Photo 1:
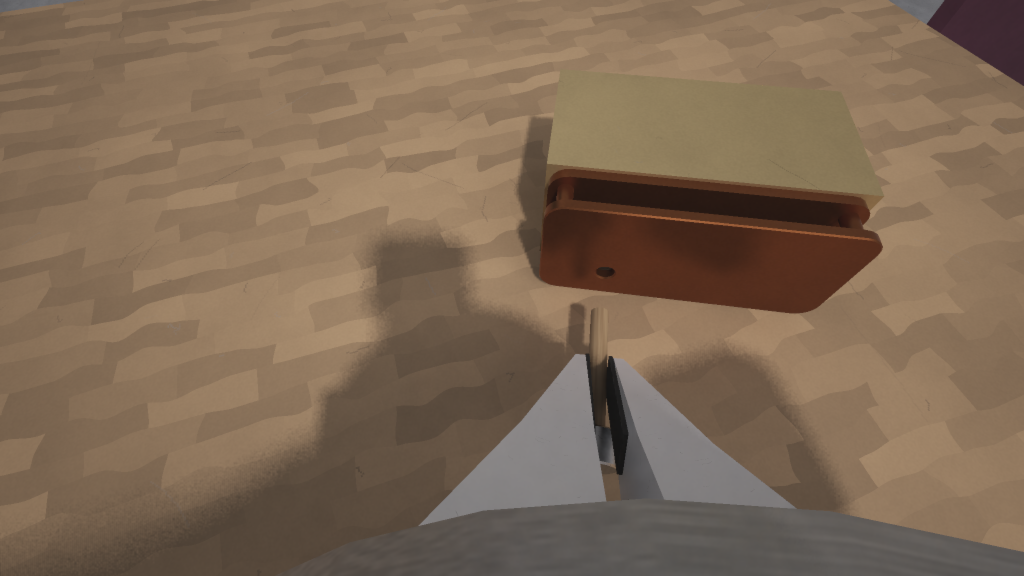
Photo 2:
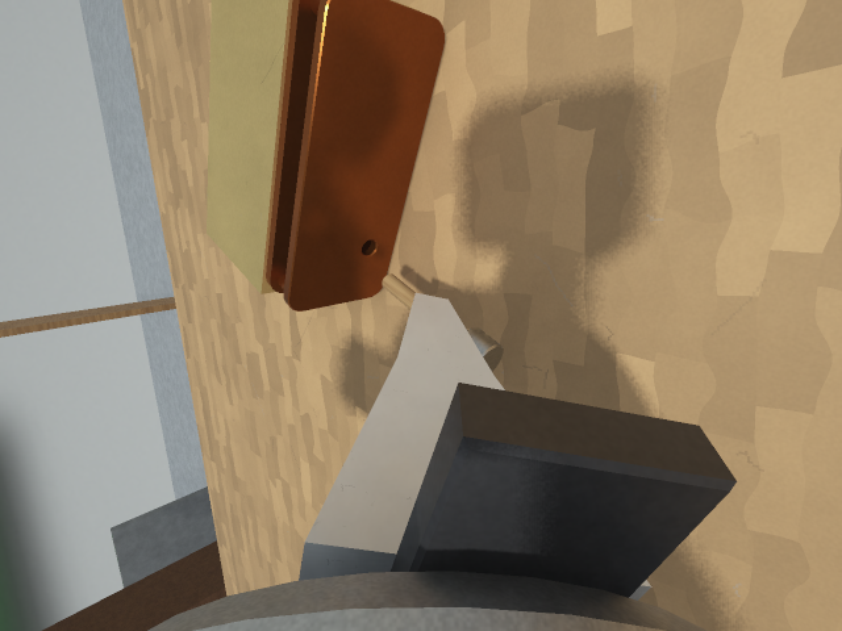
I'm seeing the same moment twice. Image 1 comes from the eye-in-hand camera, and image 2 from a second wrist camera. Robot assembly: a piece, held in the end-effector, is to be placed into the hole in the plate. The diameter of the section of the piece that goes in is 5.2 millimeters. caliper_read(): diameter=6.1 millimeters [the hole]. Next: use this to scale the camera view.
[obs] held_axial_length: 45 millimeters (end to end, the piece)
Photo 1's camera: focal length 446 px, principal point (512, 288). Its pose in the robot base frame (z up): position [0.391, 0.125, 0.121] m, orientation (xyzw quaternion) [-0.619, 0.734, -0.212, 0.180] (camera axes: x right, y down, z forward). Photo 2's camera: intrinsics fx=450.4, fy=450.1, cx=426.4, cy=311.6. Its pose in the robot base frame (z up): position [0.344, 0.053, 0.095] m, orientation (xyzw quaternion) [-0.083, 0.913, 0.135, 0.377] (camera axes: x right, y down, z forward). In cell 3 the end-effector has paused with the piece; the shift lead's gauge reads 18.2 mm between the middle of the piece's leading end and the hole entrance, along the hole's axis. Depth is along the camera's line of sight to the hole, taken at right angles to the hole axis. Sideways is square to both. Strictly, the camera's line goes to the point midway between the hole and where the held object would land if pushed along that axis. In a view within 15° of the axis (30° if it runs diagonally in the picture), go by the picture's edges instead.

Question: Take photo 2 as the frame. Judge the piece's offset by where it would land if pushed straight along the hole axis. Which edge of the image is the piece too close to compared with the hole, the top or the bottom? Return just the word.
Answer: bottom

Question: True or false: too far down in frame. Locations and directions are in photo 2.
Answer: True

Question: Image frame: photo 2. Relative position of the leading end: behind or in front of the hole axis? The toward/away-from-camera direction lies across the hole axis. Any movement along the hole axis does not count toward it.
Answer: in front

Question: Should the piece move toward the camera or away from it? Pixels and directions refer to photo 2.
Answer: away
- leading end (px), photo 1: (599, 311)
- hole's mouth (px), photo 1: (605, 273)
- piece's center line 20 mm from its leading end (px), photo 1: (597, 373)
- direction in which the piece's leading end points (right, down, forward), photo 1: [0.14, -0.83, 0.54]
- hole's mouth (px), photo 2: (369, 248)
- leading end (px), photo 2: (388, 280)
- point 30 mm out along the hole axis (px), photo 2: (425, 291)
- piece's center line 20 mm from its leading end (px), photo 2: (428, 314)
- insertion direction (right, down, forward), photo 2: [-0.65, -0.53, 0.54]
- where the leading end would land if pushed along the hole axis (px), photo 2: (356, 254)
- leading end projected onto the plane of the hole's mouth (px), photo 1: (601, 263)

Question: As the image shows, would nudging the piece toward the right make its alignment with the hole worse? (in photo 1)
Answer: No

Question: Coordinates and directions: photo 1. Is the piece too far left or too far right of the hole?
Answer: left
